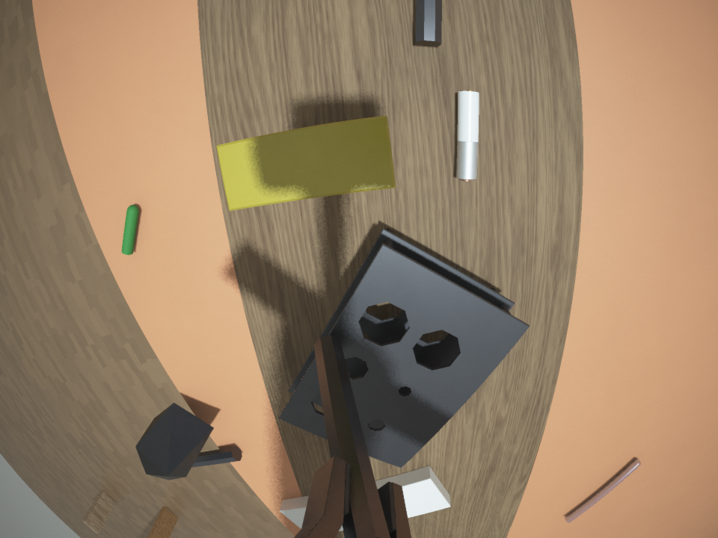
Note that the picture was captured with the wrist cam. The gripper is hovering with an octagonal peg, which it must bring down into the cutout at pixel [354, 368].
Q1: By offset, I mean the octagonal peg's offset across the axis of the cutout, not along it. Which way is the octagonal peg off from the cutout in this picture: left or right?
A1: left
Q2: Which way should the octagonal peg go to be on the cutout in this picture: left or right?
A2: right
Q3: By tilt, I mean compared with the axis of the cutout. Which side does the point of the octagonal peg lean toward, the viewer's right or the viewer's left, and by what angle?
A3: The viewer's left, 15°
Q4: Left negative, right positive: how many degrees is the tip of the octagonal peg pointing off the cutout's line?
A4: -15°
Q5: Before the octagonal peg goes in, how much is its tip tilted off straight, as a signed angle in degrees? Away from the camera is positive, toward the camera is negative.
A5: -2°
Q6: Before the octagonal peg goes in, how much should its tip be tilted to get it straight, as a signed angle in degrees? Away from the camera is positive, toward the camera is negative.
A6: +2°
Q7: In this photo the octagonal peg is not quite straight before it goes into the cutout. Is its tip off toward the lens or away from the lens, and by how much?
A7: Toward the lens, 2°
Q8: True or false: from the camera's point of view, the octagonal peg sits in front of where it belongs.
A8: True
